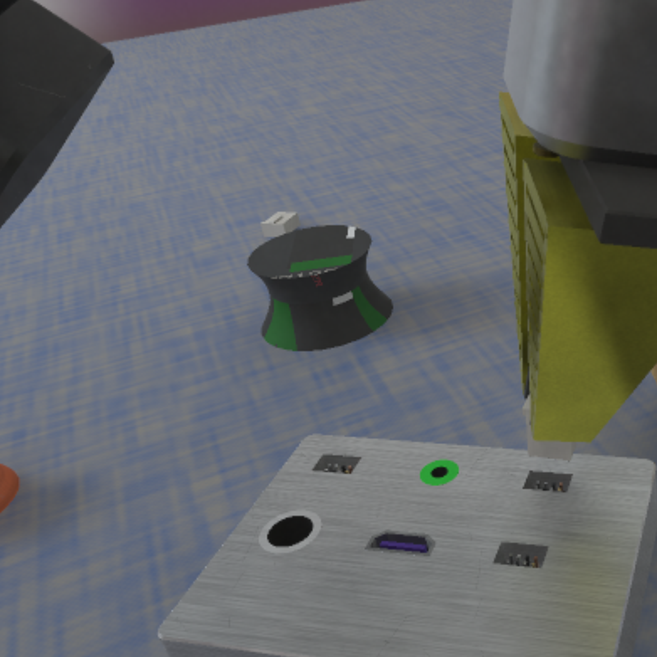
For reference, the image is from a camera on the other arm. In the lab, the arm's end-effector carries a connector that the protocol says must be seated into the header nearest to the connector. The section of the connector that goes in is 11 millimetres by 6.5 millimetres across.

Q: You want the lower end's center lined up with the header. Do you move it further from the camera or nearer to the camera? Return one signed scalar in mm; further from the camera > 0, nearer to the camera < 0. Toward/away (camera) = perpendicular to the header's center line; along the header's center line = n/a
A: -4
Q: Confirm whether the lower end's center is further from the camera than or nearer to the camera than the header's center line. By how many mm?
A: 4 mm further
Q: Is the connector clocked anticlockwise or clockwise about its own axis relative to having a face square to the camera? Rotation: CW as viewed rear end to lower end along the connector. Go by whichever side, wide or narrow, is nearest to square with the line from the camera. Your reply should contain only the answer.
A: Clockwise
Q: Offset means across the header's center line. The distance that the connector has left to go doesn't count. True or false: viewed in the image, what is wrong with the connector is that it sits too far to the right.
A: True
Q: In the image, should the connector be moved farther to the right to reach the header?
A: No
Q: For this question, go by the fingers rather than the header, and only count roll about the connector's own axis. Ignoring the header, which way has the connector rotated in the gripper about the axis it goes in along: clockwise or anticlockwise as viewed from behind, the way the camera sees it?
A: clockwise
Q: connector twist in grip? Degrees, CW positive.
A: +23°
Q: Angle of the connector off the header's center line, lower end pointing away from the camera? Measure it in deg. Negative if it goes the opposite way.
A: 0
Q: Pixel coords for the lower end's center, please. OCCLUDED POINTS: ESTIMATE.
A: (552, 451)
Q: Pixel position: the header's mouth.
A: (547, 481)
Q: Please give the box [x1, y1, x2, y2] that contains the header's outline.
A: [522, 470, 573, 492]
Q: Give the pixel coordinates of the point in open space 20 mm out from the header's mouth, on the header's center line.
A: (540, 417)
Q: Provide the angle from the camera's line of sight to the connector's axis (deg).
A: 52
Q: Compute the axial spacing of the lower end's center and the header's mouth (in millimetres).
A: 6
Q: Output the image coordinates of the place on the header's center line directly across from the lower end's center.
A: (545, 463)
